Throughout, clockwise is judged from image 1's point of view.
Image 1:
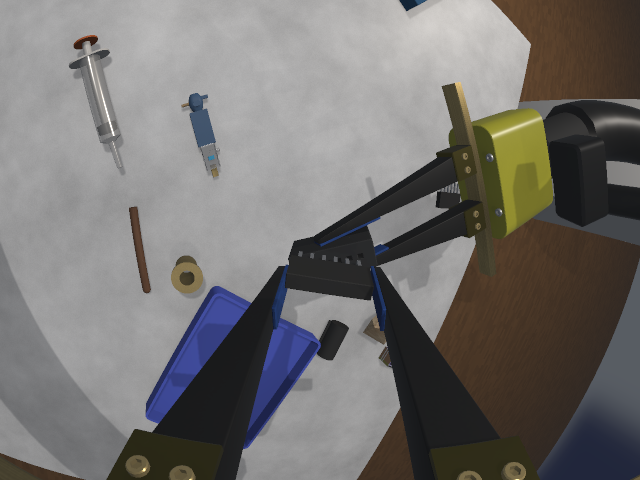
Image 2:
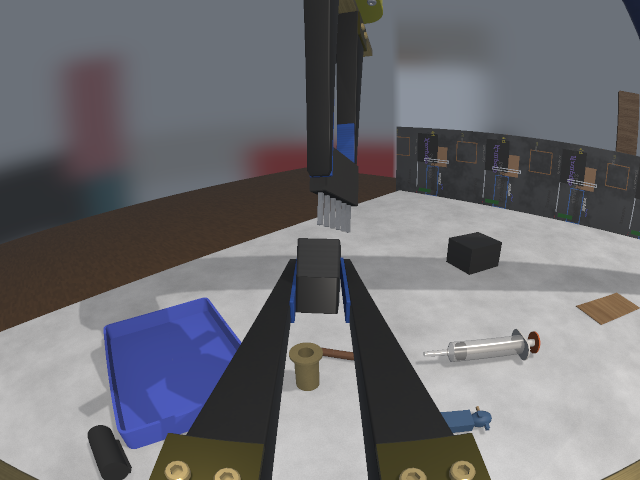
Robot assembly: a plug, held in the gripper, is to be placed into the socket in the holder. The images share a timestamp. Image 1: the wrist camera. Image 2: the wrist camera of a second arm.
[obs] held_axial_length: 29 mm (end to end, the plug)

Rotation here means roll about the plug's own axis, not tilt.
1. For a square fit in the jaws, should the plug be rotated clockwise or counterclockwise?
counterclockwise
